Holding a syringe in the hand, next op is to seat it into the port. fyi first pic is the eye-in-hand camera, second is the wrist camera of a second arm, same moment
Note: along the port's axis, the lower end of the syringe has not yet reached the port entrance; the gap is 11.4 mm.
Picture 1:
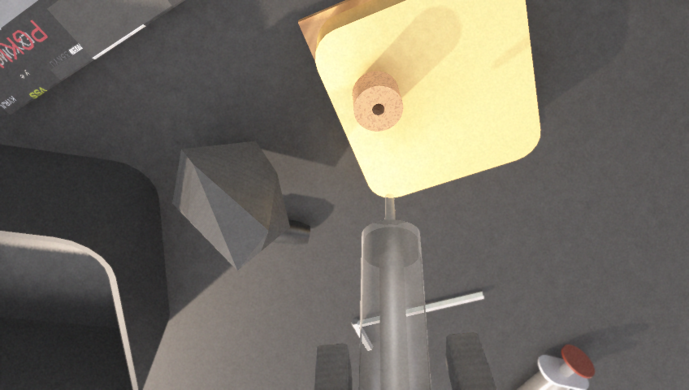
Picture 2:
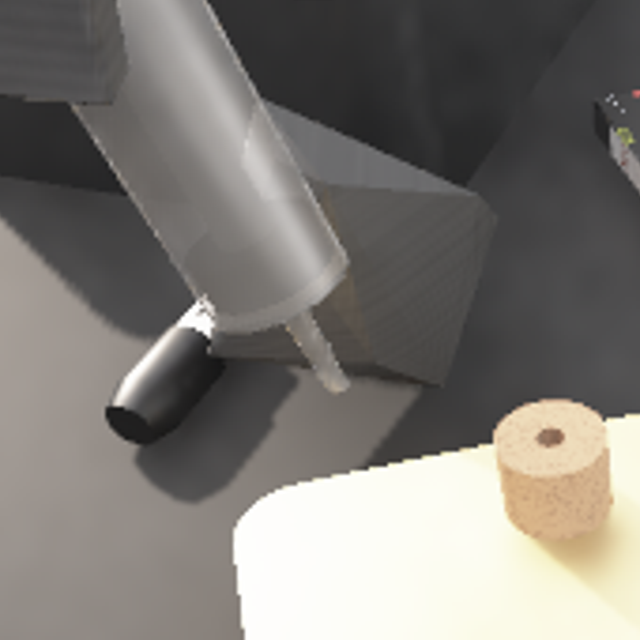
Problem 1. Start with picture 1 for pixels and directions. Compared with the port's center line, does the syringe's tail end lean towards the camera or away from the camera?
Away
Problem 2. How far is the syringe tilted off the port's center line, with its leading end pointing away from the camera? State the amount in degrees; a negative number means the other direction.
-16.1
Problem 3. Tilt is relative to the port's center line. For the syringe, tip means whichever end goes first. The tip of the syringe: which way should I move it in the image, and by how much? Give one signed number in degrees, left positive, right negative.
6.5°
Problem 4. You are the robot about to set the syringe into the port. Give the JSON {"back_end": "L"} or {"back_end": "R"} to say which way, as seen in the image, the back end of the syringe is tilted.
{"back_end": "L"}
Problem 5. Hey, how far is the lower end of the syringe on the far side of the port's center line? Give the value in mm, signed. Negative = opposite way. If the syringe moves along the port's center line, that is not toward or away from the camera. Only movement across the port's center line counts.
28.0
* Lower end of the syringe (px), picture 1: (389, 196)
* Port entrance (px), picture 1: (378, 109)
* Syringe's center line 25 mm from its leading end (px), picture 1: (391, 260)
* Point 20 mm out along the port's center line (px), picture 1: (383, 139)
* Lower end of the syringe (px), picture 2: (338, 386)
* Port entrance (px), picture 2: (550, 437)
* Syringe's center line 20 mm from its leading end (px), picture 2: (263, 261)
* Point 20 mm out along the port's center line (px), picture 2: (536, 324)
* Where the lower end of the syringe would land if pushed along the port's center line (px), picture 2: (355, 449)
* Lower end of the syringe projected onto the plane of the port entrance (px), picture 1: (386, 177)
